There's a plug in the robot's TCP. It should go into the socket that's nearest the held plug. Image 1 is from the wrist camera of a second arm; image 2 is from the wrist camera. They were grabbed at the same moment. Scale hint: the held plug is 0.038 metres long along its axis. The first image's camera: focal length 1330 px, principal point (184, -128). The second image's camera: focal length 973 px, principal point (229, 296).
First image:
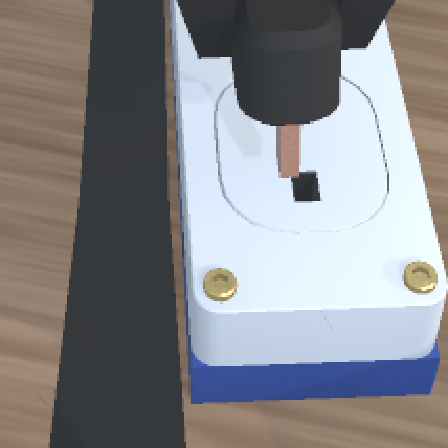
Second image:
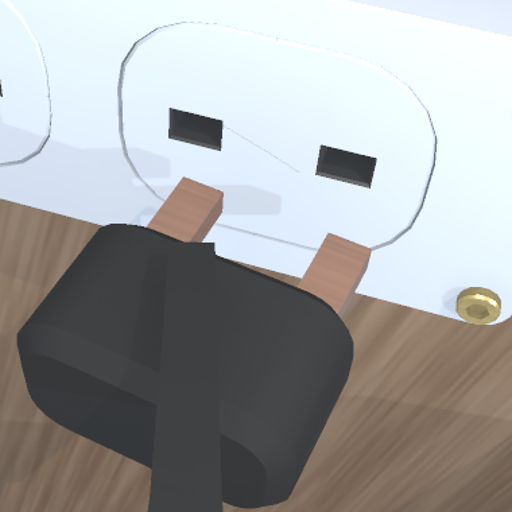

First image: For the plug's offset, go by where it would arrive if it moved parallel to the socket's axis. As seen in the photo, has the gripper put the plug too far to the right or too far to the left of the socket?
It has put it too far to the left.
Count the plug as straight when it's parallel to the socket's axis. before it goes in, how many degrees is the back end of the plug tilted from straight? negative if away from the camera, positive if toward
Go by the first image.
-8°
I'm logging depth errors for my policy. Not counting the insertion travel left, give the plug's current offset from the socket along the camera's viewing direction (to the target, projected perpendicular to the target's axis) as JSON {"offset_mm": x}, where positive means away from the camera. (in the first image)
{"offset_mm": -4.5}
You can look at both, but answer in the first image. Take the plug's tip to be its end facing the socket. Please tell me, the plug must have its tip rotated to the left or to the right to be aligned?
To the left.
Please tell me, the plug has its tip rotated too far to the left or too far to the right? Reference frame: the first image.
Too far to the right.
